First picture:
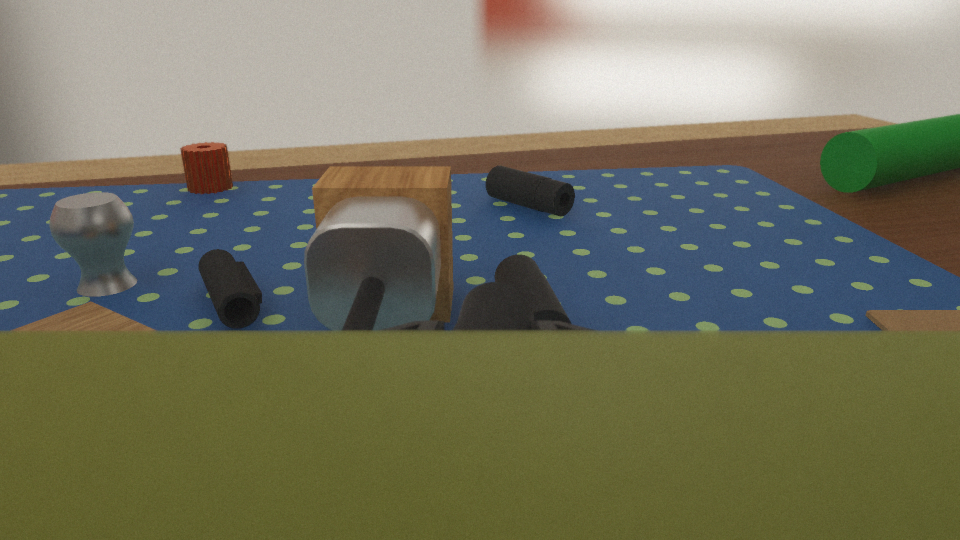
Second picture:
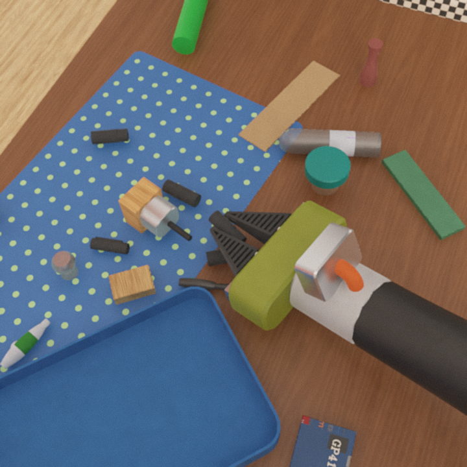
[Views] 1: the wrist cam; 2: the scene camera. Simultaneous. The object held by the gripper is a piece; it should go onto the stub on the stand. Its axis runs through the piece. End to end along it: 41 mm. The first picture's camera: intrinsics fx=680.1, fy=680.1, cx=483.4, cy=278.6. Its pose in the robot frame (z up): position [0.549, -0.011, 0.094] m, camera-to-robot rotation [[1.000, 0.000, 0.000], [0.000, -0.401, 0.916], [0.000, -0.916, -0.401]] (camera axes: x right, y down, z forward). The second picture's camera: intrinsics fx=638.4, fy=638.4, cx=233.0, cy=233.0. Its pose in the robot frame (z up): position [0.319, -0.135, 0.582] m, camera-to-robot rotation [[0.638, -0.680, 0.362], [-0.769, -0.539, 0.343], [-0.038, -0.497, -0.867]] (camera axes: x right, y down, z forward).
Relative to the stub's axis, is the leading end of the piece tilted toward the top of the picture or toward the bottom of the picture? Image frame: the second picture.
up
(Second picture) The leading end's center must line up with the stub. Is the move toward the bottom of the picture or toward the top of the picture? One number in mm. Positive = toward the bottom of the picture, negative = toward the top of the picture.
32.6
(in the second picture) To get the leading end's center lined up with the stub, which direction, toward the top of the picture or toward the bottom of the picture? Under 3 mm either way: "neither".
down
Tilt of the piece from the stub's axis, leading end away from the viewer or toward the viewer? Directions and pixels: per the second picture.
toward
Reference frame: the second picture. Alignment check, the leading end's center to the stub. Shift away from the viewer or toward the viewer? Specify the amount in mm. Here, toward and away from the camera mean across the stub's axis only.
toward, 1.9 mm
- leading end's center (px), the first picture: [497, 312]
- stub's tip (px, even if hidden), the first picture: [352, 345]
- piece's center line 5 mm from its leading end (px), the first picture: [494, 326]
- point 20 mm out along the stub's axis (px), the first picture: [333, 397]
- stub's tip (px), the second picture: [190, 239]
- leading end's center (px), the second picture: [213, 215]
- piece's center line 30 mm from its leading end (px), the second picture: [233, 235]
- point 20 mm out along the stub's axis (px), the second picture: [205, 249]
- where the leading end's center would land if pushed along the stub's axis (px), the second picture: [210, 213]
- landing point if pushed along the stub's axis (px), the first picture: [497, 302]
